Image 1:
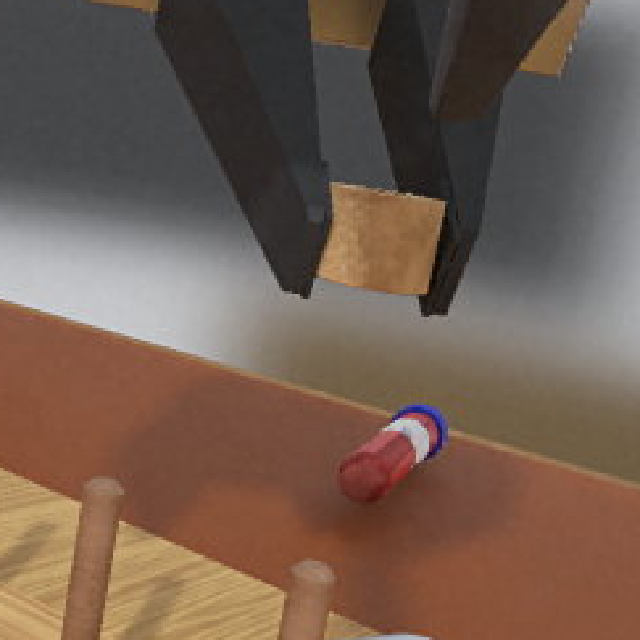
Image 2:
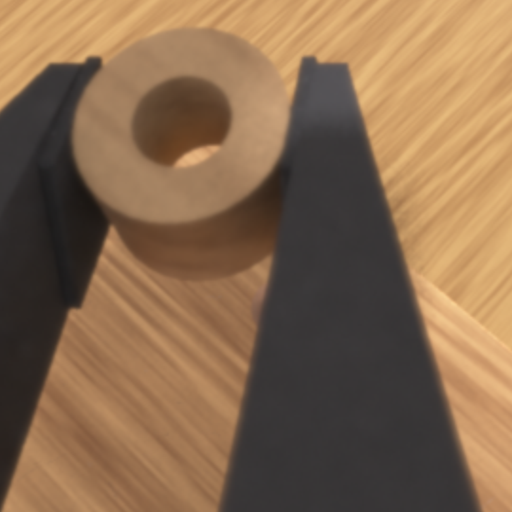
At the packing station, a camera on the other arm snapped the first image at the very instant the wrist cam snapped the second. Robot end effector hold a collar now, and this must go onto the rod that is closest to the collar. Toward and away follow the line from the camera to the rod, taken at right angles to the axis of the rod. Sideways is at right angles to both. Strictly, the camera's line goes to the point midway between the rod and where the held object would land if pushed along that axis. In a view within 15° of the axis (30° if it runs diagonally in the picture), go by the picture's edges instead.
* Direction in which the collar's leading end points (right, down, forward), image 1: [-0.15, 0.96, 0.22]
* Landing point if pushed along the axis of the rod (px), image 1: [314, 555]
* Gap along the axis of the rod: 43.4 mm
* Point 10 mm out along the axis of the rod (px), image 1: [327, 503]
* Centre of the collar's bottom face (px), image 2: [209, 187]
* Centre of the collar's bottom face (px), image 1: [368, 283]
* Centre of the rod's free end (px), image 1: [315, 564]
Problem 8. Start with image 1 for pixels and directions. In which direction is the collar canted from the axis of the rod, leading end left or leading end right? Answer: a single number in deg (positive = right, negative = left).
0
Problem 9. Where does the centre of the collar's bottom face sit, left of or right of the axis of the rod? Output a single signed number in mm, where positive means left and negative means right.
0.4
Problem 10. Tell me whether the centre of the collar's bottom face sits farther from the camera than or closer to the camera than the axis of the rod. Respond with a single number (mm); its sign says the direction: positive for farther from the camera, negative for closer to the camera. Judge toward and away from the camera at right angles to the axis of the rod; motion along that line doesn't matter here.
4.1
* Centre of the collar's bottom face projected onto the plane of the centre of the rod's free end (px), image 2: [272, 336]
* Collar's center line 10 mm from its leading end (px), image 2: [189, 139]
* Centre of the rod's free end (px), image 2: [279, 301]
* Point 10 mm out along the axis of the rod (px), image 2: [268, 272]
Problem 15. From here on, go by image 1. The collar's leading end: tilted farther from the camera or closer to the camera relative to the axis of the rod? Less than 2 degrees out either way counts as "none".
none
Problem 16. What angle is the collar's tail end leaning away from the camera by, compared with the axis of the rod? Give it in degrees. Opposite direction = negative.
0
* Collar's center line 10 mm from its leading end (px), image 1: [382, 216]
